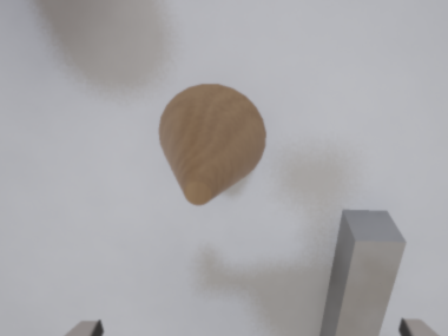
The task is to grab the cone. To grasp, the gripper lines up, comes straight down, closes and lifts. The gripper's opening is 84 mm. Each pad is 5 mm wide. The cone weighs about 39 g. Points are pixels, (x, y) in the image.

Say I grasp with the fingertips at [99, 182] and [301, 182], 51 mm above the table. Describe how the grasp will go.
It's held firmly, and lifts cleanly.
